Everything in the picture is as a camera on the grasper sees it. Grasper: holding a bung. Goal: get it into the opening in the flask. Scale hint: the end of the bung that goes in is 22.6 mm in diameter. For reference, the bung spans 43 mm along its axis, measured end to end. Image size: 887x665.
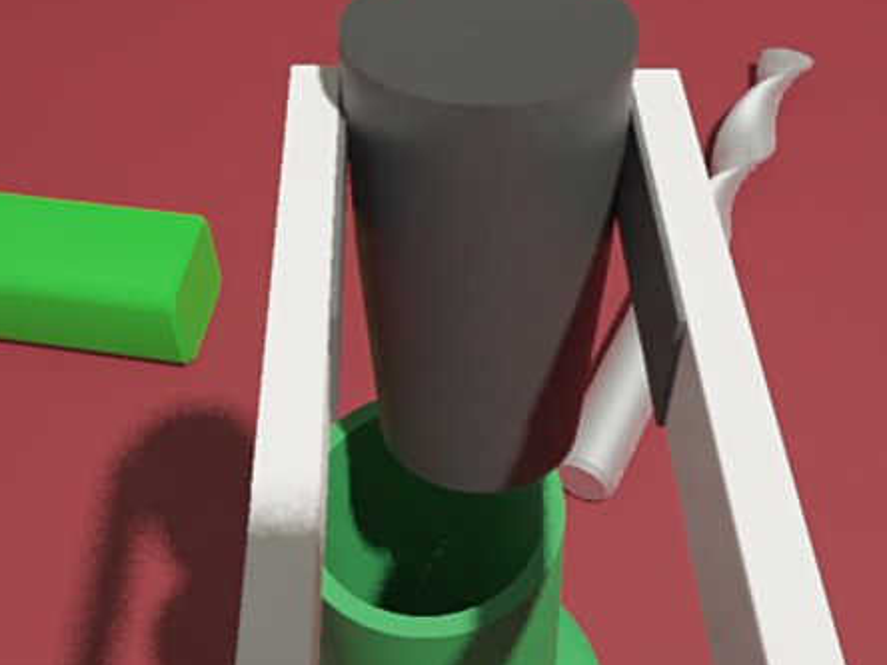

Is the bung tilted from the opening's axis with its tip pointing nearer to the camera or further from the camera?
Nearer
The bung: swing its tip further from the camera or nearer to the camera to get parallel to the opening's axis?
Further
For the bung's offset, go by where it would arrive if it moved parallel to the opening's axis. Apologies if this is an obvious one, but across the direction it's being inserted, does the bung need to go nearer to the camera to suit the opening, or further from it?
nearer
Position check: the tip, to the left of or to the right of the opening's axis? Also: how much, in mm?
Right, 5.7 mm
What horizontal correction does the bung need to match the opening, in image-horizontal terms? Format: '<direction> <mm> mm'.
left 5.7 mm
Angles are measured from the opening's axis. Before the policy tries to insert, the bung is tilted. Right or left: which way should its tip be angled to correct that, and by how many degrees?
Right, 2.6 degrees
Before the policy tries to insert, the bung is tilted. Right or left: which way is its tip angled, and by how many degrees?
Left, 2.6 degrees
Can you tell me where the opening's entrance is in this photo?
(425, 505)
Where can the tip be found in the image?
(478, 417)
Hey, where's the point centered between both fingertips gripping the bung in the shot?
(480, 115)
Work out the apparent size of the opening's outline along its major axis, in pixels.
236 px
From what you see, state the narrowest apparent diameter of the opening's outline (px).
210 px
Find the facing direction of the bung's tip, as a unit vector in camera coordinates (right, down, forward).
[0.03, 0.81, 0.58]
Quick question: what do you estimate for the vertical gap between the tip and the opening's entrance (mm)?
5.6 mm
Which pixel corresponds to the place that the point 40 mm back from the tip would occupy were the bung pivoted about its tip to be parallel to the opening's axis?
(469, 130)
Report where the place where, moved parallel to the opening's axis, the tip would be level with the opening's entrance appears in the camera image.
(479, 448)
